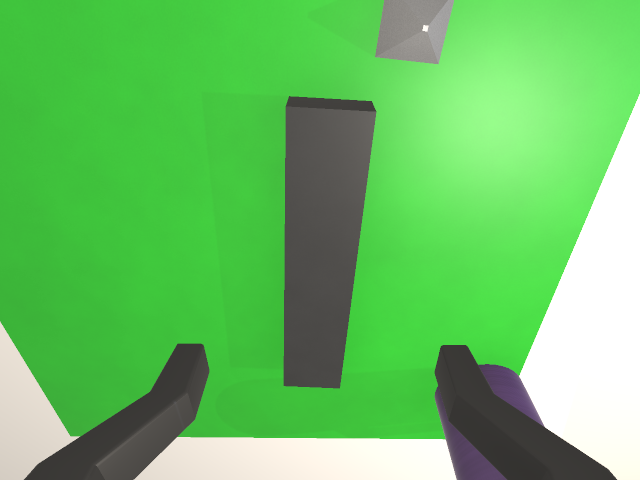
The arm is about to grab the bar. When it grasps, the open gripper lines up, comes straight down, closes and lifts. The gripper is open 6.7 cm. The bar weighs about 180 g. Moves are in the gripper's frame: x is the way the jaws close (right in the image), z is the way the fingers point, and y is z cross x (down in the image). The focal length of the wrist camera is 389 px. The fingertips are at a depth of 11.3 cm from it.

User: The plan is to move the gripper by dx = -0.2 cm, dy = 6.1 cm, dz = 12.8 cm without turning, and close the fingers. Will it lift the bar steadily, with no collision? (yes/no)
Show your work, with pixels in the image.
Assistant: Open fingertips: [268, 265] and [371, 265]
Their height above the table: 0.9 cm
Way in: clear.
The fingers overlap it by 1.2 cm from their tips.
Width at the pads: 4.4 cm
Once gripped, the pads press on it head-on.
Weight: about 180 g
Center of mass: [319, 270], 0.3 cm horizontally from the middle of where it's gripped
The pads can hold that.
Answer: yes

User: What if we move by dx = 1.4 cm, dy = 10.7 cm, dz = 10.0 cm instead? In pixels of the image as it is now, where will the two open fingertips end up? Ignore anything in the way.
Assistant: [292, 346] and [394, 347]

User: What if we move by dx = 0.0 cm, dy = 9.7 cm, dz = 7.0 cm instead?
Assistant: [263, 375] and [379, 375]

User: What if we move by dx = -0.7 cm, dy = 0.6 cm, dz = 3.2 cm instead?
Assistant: [212, 299] and [393, 300]

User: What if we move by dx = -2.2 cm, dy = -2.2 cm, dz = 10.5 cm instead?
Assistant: [208, 155] and [346, 155]

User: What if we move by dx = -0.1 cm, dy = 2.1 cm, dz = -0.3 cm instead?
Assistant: [211, 411] and [425, 413]

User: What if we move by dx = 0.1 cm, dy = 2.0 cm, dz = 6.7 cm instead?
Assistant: [251, 271] and [396, 272]

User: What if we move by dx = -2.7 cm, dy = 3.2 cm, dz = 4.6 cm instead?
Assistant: [183, 323] and [337, 324]

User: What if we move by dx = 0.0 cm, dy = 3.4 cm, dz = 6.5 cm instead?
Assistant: [252, 298] and [392, 299]
